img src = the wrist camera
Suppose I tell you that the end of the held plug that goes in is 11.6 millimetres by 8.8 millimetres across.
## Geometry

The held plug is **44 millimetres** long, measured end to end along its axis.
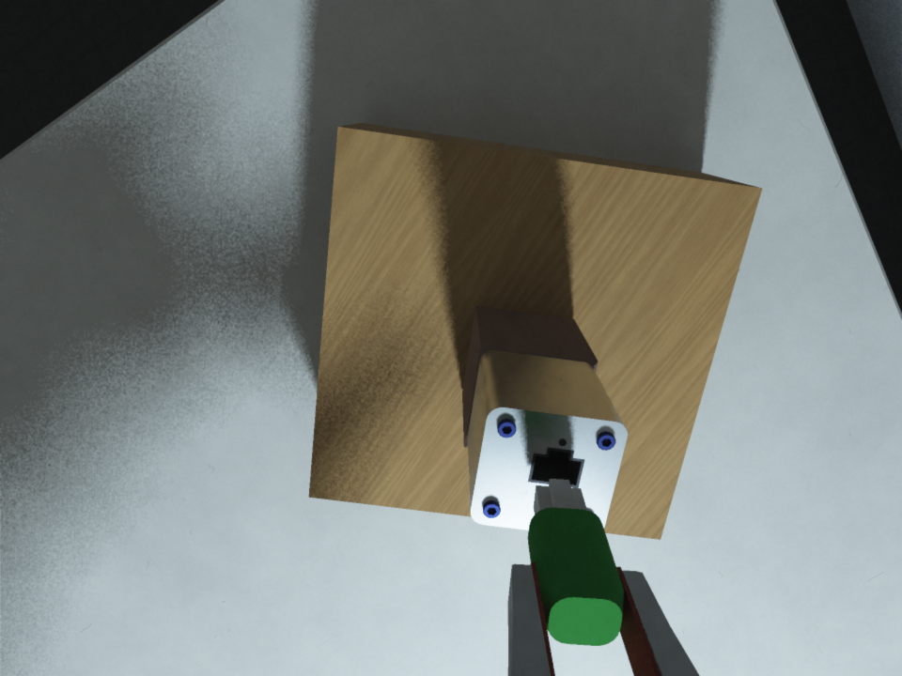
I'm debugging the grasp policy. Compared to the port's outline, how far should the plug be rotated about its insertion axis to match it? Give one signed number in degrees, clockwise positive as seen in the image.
4°
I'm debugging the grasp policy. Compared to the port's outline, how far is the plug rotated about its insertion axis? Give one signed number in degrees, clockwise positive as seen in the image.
-4°
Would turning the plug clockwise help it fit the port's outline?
Yes.
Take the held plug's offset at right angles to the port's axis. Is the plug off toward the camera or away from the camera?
away from the camera
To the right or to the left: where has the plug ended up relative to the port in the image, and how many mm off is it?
To the left, 2 mm
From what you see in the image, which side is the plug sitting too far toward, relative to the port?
The left
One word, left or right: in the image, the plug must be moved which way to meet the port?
right
